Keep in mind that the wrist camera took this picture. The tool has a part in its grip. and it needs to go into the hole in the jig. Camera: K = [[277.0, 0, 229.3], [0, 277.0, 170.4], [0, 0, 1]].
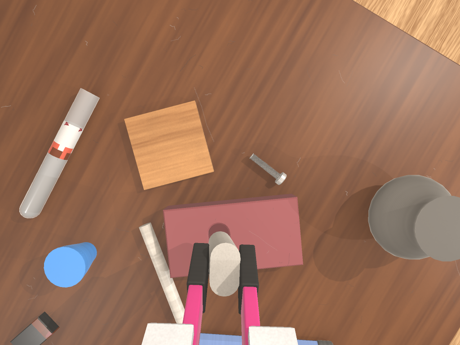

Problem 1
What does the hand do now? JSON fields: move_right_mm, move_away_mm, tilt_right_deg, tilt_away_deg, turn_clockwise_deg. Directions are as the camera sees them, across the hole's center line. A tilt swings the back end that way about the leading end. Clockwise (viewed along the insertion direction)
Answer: {"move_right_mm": -0.8, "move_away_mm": 1.1, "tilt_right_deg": -4, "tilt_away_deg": 8, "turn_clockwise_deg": -8}
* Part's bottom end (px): x=219, y=251
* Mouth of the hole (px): x=219, y=241
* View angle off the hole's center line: 17 deg
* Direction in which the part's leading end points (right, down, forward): [-0.10, 0.09, 0.99]
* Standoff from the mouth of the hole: 23.4 mm
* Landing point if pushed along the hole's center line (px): x=220, y=239
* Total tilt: 9 deg
